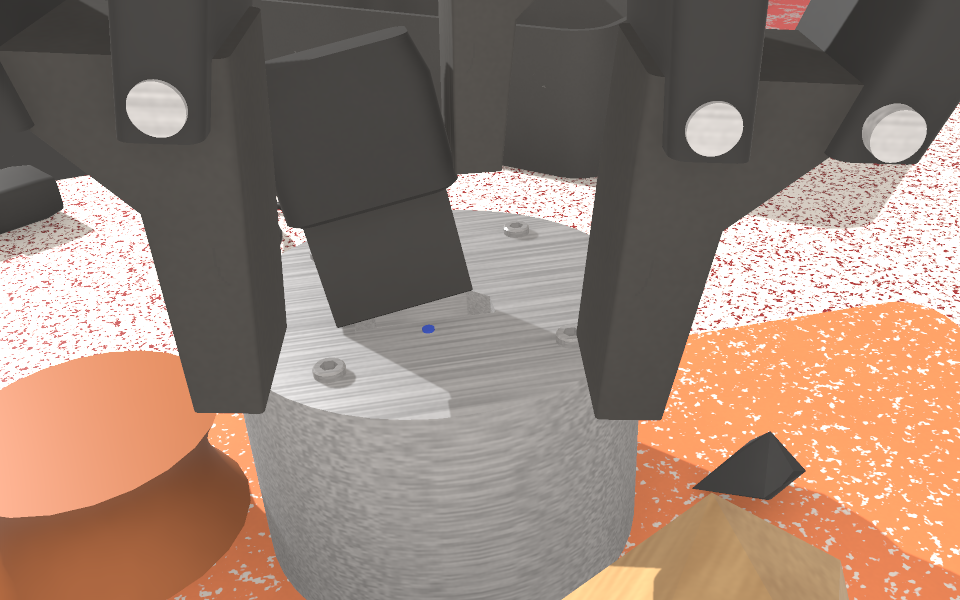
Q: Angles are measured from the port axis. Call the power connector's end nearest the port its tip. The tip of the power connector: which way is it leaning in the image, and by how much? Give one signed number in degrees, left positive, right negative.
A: -10°
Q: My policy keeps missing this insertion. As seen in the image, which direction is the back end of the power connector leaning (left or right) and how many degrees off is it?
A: Left, 10 degrees
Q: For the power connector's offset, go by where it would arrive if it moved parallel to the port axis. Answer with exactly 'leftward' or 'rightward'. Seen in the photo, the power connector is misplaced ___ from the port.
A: leftward
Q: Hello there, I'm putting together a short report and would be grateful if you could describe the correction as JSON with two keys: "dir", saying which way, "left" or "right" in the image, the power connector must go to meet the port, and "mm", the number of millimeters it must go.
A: {"dir": "right", "mm": 3.0}
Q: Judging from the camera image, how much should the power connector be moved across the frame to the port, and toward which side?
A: 3.0 mm toward the right
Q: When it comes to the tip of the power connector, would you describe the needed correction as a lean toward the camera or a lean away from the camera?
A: Away
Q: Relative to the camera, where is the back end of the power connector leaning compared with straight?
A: Away from the camera
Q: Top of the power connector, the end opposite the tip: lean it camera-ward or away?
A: Camera-ward
